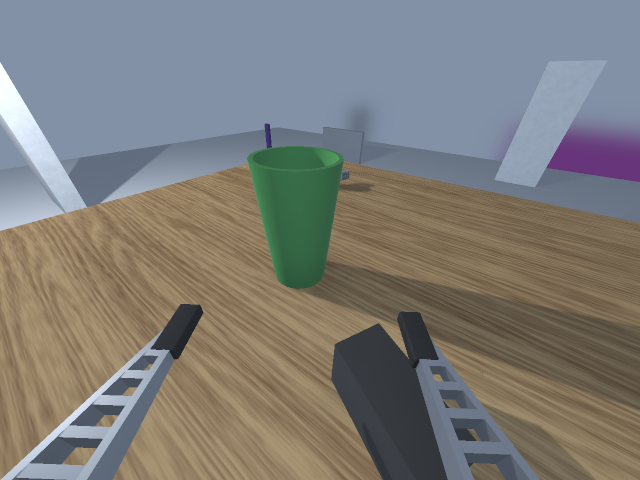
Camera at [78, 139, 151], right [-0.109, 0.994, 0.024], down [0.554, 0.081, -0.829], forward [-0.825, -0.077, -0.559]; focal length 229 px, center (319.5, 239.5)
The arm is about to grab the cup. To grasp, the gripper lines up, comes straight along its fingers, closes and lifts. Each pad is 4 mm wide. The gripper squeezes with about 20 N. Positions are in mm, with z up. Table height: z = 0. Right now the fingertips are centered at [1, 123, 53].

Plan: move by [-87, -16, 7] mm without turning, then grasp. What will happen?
It's held firmly, and lifts cleanly.
